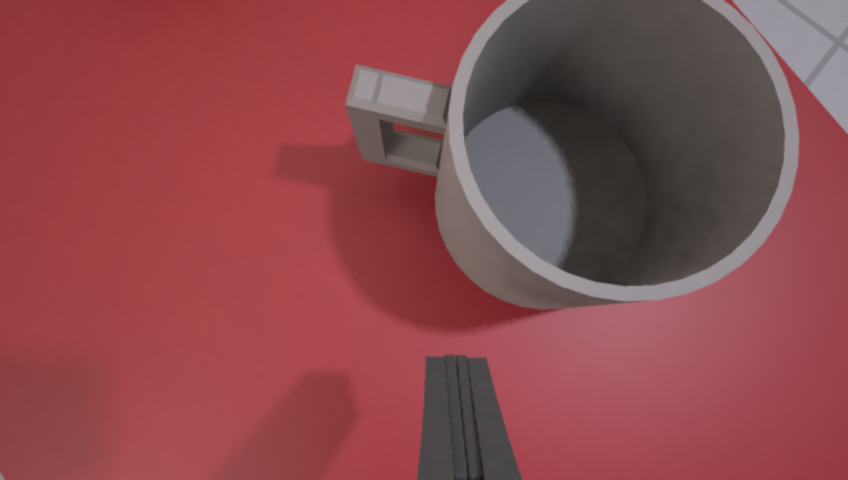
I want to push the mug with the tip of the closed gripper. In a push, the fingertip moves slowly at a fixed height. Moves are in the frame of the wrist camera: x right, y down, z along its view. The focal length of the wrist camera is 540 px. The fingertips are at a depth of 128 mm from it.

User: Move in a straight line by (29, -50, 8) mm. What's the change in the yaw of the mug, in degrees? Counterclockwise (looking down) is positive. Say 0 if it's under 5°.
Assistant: 0

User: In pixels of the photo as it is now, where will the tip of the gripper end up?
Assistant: (566, 176)

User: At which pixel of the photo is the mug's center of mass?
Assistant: (551, 173)

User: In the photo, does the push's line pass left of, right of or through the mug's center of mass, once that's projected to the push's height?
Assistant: Through it

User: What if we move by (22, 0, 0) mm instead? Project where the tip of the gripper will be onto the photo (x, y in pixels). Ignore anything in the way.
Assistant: (547, 384)

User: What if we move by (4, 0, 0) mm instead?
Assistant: (468, 383)
